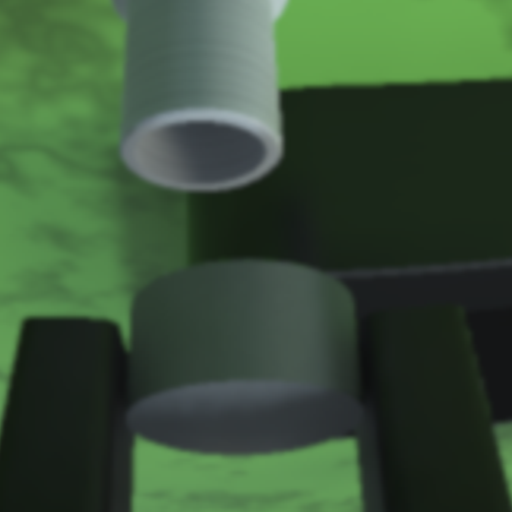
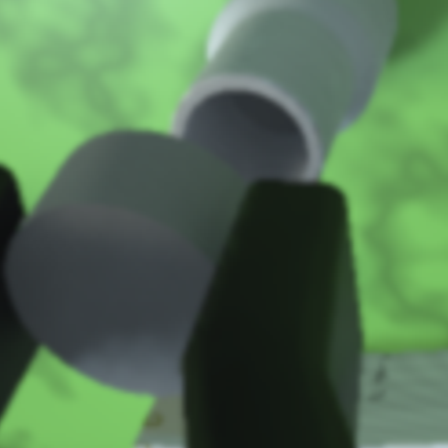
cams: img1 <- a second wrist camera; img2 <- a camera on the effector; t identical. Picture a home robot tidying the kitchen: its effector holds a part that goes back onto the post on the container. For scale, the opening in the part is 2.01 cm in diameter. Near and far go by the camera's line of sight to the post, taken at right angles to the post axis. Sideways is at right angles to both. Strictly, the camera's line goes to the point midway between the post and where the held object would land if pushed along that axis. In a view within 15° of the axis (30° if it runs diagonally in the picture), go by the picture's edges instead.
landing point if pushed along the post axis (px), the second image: (210, 140)
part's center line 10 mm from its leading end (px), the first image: (244, 396)
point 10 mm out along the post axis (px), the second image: (221, 191)
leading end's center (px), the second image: (159, 224)
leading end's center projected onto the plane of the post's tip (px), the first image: (236, 157)

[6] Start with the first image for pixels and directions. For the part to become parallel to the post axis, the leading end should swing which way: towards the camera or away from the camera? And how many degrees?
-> towards, 5 deg

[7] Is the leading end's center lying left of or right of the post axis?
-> right
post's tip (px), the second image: (245, 148)
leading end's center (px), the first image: (241, 309)
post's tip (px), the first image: (200, 154)
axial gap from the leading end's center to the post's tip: 18.9 mm

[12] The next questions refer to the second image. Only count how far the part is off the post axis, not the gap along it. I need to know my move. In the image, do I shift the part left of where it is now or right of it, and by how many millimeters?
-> Right of it, 3.9 mm

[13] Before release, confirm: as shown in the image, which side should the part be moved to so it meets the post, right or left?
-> Right

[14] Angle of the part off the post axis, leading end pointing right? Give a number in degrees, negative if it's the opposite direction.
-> -3

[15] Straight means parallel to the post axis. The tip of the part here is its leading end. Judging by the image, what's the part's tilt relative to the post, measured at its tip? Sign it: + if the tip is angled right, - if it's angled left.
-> -3°
